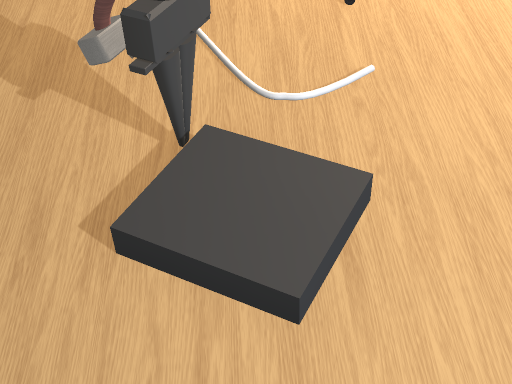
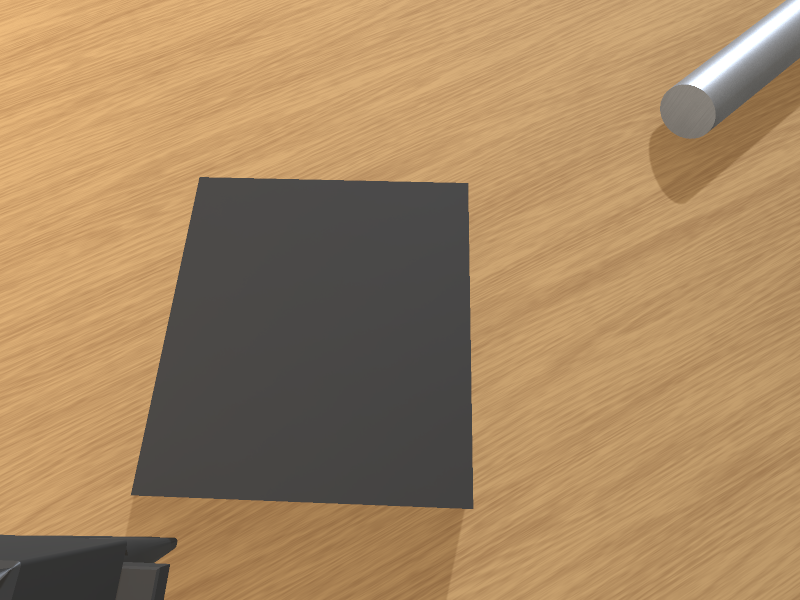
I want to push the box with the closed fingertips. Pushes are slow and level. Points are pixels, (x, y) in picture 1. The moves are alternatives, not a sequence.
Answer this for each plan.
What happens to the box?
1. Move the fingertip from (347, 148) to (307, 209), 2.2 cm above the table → It slides, and turns clockwise by about 20° (seen from above).
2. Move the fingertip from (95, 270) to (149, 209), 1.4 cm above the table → It slides, and turns clockwise by about 20° (seen from above).
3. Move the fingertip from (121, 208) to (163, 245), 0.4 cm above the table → It slides, and turns counterclockwise by about 15° (seen from above).
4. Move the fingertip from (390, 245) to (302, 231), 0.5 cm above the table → It slides along with almost no turn.
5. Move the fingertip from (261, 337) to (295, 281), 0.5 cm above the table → It slides, and turns counterclockwise by about 15° (seen from above).
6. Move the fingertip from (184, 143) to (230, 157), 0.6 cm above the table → It slides, and turns clockwise by about 10° (seen from above).
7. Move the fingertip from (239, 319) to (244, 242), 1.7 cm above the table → It slides along with almost no turn.
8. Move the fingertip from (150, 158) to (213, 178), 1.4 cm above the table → It slides, and turns clockwise by about 5° (seen from above).
